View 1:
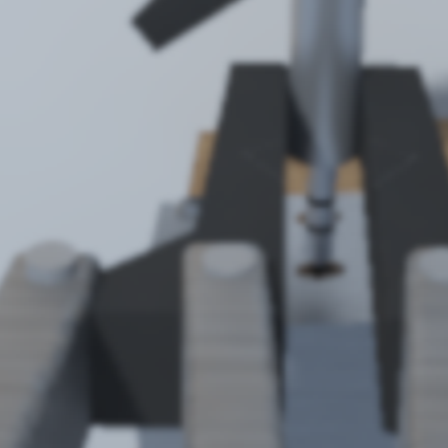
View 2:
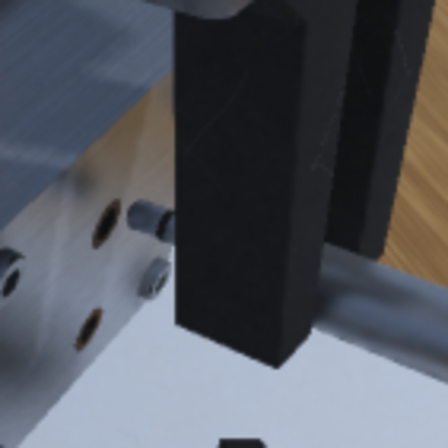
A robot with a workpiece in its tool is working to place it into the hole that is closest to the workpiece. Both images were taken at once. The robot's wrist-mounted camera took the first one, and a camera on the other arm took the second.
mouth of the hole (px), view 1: (320,270)
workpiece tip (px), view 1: (319,258)
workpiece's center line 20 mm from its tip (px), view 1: (324,103)
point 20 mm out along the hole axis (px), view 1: (312,108)
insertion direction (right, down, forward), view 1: [0.05, 0.98, 0.20]
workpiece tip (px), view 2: (132,212)
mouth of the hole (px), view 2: (106,224)
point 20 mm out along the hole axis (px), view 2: (268,303)
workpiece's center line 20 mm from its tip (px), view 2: (299,277)
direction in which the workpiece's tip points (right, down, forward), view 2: [-0.75, -0.39, 0.53]
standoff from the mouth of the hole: 2.8 mm
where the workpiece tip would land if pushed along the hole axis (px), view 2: (110,201)
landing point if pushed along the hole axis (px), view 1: (320,281)

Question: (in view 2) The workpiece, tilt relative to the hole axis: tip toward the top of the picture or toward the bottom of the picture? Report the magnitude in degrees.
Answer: down, 4°

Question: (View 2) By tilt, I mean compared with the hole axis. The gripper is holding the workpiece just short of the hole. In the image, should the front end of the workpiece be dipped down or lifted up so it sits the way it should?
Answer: up

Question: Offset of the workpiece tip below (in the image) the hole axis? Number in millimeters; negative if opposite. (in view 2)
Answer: -2.4

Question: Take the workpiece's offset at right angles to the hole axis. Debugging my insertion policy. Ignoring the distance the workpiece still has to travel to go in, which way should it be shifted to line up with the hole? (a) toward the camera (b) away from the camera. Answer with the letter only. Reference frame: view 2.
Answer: b

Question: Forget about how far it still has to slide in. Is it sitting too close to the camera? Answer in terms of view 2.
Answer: Yes

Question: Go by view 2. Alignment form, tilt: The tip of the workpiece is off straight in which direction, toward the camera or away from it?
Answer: The tip is off straight by 10° away from the camera.

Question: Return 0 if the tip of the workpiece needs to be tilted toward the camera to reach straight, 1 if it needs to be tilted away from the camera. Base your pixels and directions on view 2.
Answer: 0

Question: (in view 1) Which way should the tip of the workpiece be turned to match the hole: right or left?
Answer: Right

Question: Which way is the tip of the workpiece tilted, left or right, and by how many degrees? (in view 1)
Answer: Left, 4 degrees

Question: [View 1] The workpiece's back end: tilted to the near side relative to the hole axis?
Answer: yes

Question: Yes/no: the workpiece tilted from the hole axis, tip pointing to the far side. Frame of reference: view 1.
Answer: yes
